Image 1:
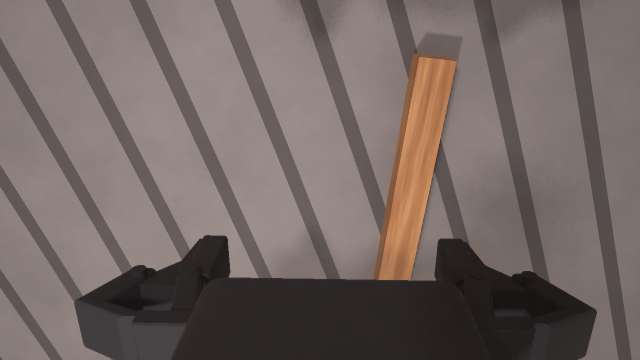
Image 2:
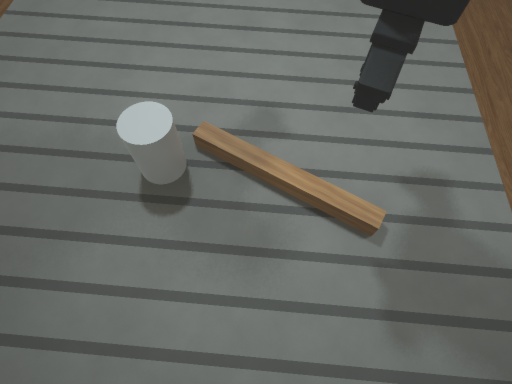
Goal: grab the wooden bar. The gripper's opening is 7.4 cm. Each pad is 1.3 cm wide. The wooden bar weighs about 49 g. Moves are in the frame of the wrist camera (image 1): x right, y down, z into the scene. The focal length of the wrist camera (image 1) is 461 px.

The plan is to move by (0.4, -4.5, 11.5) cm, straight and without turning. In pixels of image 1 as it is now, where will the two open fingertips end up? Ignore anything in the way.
(272, 151) and (393, 152)

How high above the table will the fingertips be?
0.6 cm

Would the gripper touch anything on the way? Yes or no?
Yes

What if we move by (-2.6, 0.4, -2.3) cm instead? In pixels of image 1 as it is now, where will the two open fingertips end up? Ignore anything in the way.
(131, 278) and (369, 282)

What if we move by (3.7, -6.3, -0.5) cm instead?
(331, 76) and (545, 77)

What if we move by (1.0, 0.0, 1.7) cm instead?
(263, 248) and (450, 250)

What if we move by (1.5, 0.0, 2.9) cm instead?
(278, 243) and (454, 246)
